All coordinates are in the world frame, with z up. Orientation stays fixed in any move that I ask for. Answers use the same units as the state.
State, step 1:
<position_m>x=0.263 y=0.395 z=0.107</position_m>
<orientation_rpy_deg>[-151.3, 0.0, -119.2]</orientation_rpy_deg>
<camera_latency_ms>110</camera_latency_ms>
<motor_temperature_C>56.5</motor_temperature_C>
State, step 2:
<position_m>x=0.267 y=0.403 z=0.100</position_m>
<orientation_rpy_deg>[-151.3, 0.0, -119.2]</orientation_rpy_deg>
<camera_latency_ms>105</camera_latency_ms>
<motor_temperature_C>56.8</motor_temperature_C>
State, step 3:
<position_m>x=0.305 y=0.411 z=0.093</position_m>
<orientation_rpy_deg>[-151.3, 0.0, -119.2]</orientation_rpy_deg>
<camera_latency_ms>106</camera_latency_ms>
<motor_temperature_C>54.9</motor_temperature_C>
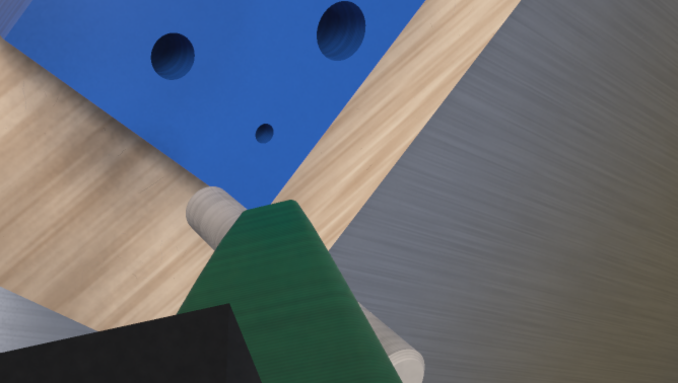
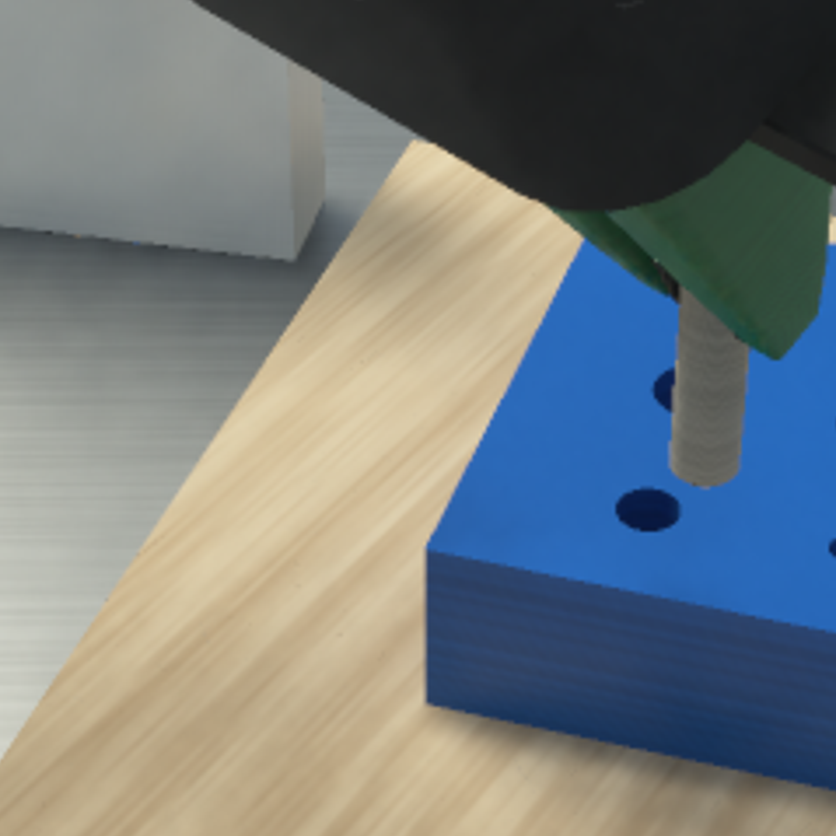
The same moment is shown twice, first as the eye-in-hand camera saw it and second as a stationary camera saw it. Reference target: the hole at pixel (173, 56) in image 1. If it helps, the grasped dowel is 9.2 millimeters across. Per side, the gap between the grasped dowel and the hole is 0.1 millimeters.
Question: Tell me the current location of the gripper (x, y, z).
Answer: x=0.305 y=0.411 z=0.093

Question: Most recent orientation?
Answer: [-151.3, 0.0, -119.2]

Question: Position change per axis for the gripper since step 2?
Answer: x=0.038 y=0.008 z=-0.007
